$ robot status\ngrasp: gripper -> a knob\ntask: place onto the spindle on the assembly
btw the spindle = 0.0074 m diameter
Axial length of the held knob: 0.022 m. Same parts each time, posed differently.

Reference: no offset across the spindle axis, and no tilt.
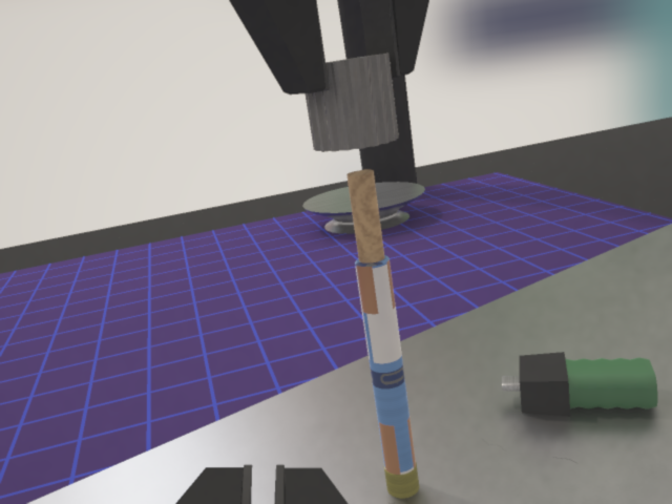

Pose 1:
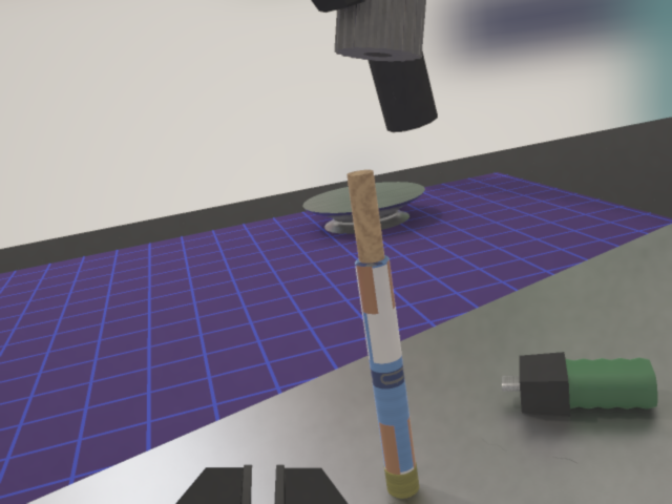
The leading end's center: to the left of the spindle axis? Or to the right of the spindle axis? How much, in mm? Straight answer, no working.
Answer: 8.9 mm right
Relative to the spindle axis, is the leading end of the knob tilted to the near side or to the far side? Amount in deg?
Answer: 9 degrees to the near side
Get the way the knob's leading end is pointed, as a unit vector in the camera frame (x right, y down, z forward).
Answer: [-0.06, 0.99, 0.15]

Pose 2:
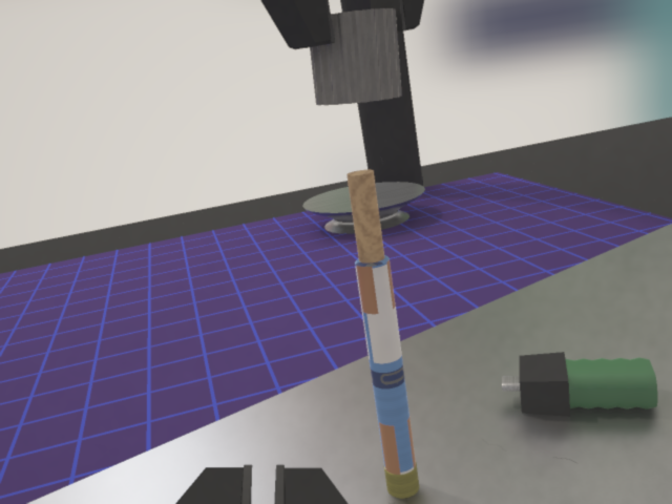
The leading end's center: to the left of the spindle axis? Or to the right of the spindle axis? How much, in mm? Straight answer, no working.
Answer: 2.3 mm right
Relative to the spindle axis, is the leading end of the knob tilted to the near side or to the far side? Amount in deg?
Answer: 1 degree to the near side
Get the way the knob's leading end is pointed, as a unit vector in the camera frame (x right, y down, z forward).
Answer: [0.10, 0.95, 0.28]

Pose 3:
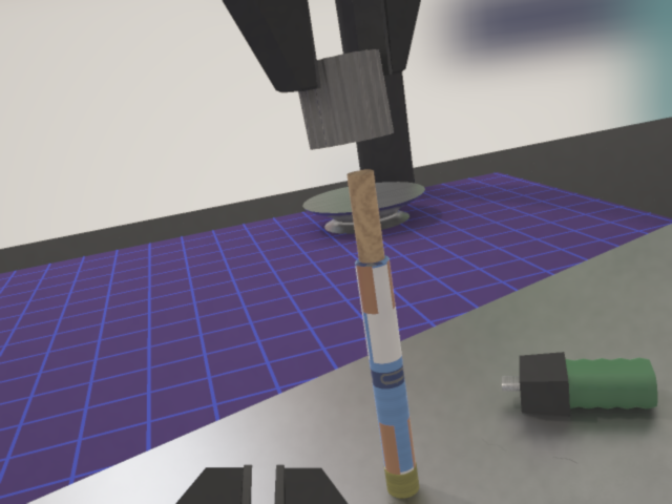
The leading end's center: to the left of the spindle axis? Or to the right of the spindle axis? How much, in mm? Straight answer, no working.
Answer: 1.1 mm left
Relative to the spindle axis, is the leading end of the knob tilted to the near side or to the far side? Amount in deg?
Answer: 5 degrees to the near side
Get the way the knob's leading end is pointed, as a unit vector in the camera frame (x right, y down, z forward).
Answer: [0.20, 0.96, 0.20]

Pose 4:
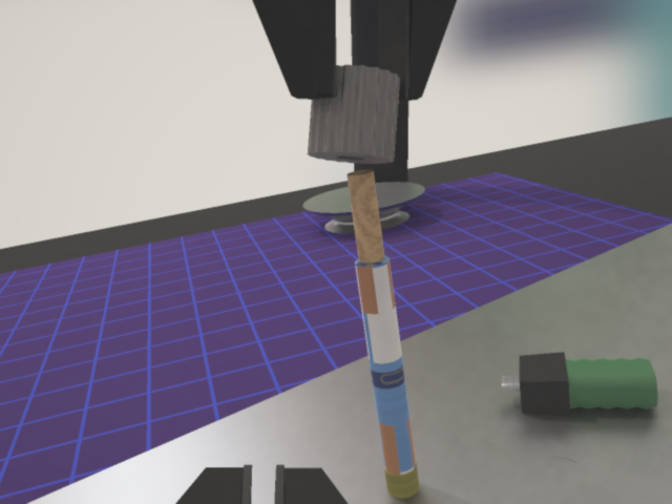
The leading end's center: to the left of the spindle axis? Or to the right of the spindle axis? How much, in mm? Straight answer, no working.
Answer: 2.0 mm left
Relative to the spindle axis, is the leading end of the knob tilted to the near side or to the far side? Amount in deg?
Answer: 16 degrees to the near side
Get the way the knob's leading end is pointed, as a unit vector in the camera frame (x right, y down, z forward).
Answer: [-0.08, 1.00, 0.02]

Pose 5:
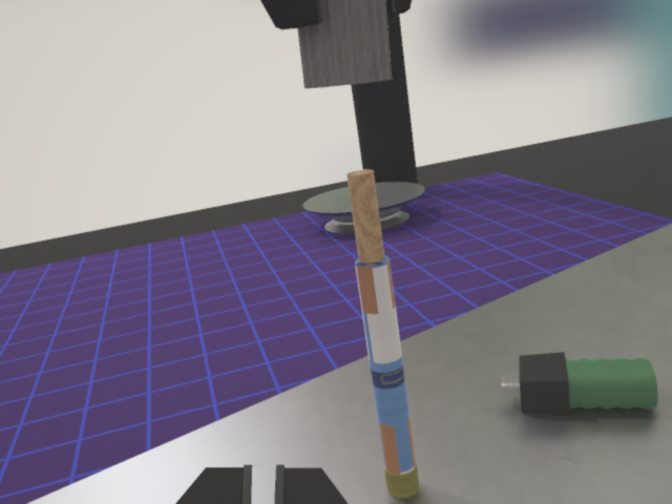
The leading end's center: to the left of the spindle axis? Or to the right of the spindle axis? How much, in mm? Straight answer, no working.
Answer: 0.1 mm right
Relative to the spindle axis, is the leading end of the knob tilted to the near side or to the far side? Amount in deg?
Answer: 1 degree to the near side
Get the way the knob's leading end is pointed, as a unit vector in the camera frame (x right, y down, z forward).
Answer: [0.11, 0.96, 0.27]

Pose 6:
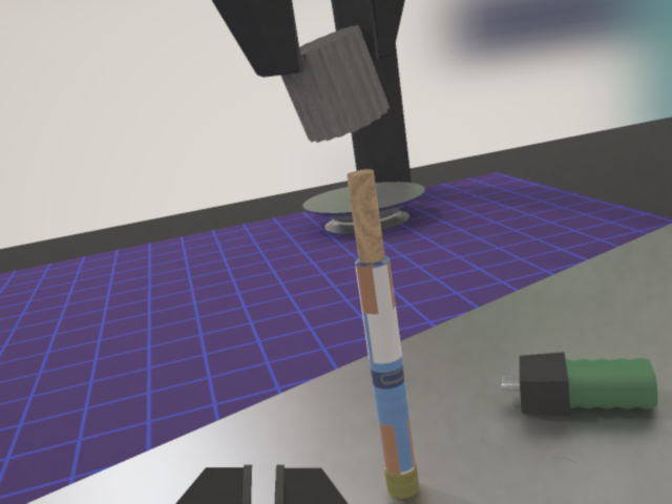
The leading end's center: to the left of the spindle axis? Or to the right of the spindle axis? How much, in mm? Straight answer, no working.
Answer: 1.3 mm left
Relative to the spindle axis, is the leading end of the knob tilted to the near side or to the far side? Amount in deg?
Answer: 8 degrees to the far side
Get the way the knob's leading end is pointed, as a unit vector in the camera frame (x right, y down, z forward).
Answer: [0.38, 0.84, 0.38]

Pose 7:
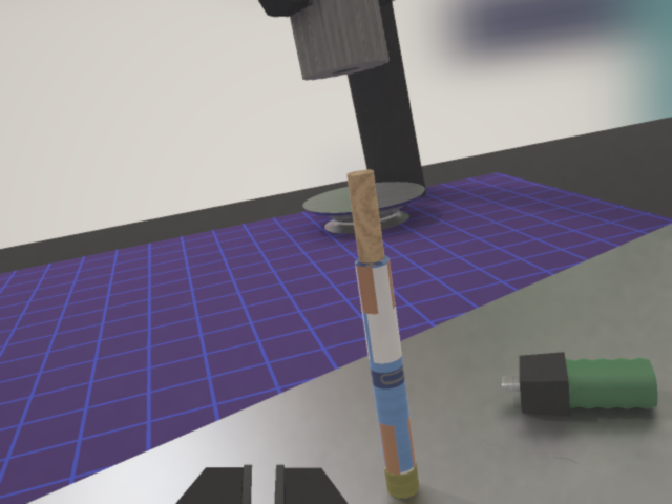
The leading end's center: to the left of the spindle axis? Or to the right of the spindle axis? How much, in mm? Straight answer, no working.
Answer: 0.0 mm
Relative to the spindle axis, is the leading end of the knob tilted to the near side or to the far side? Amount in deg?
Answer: 7 degrees to the near side
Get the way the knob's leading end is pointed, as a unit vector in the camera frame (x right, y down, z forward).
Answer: [0.20, 0.97, 0.16]
